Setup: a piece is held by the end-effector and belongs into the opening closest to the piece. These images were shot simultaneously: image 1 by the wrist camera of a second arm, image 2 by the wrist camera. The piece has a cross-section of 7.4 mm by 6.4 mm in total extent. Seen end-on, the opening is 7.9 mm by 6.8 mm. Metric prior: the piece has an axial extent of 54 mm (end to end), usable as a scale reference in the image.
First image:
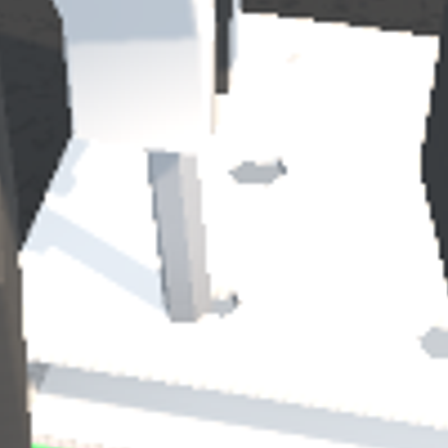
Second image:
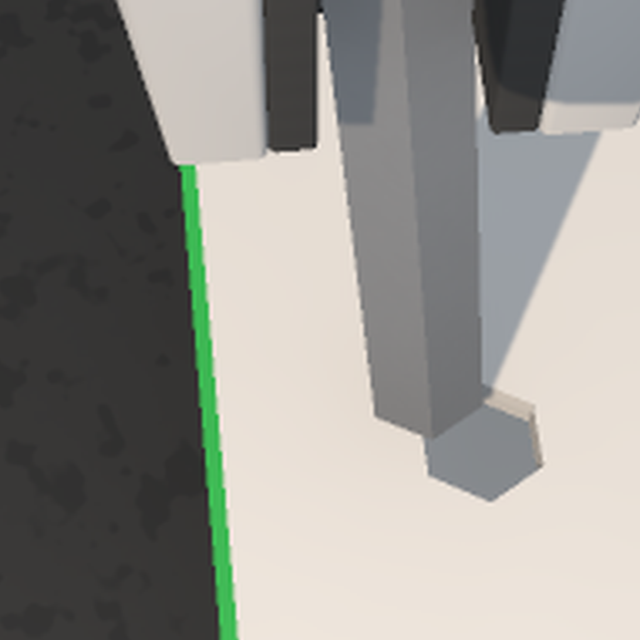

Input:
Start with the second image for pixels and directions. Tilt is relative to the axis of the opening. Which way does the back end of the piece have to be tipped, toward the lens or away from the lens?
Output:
Toward the lens
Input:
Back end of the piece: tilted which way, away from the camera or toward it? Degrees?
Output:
Away from the camera, 2.4°
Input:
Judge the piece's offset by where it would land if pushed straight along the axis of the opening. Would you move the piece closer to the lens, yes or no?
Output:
Yes
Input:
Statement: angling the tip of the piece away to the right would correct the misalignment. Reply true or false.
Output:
false
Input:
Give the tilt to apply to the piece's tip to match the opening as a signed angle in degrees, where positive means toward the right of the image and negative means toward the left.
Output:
-5.3°
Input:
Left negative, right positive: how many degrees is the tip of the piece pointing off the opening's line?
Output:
5.3°
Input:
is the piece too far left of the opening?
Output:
yes
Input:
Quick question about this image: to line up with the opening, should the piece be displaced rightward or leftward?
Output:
It should be displaced rightward.
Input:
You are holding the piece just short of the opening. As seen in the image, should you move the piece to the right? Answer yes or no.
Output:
Yes
